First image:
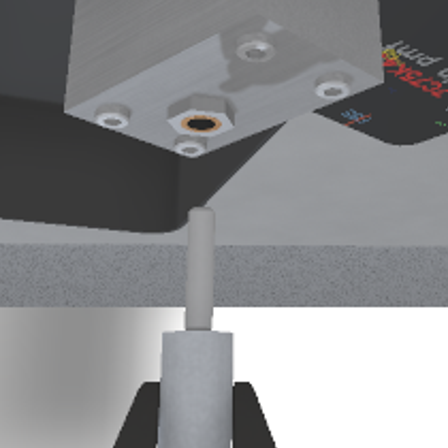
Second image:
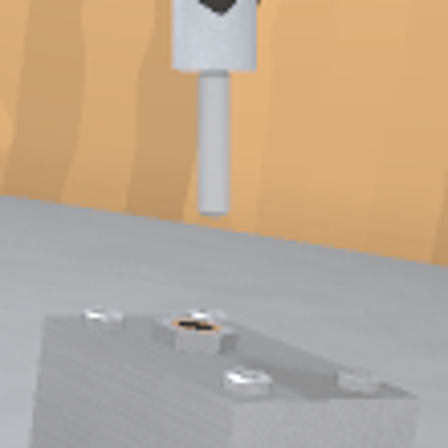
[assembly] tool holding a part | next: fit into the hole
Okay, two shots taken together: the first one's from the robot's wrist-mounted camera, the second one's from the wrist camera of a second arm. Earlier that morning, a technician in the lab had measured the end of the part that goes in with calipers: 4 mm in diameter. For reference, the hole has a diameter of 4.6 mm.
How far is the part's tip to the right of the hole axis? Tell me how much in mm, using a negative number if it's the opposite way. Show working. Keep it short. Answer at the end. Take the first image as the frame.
Tip at (202, 208), hole at (201, 123)
Gap along the axis ≈ 14.1 mm
Pushed straight in, it lands at (204, 122)
Its miss has a component of 3.3 px right
Scale that way ≈ 6.38 px/mm
Offset = 3.3 / 6.38 = 0.5 mm
=> 0.5
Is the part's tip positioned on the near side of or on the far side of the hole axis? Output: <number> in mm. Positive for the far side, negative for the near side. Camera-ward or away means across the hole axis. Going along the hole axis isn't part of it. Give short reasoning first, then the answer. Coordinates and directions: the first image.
The first image: tip at (202, 208), hole at (201, 123)
The second image: tip at (214, 215), hole at (196, 325)
Let g be the gap along the axis, d the offset away from the first image's camera, and s the offset to the right in the first image
s ≈ 0.5 mm
In the first image it looks 12.6 mm out along the axis: 0.91 g + 0.41 d = 12.6
In the second image it looks 0.4 mm across the axis (right is positive): -0.98 d - 0.22 s = 0.4
Solving: g = 14.1 mm, d = -0.5 mm
=> -0.5
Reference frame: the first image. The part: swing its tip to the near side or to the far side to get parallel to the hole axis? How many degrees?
7° to the far side
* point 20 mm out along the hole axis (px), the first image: (197, 247)
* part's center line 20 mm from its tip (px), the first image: (197, 347)
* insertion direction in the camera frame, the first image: [-0.02, -0.90, 0.44]
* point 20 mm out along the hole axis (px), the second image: (216, 168)
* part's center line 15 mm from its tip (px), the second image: (214, 94)
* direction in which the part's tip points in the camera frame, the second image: [0.01, 0.97, 0.23]
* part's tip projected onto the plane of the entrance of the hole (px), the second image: (199, 327)
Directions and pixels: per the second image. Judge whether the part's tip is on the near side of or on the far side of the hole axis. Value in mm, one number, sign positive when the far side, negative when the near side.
-0.6
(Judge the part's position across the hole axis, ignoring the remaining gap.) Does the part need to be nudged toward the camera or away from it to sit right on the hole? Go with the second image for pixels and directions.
Away from it
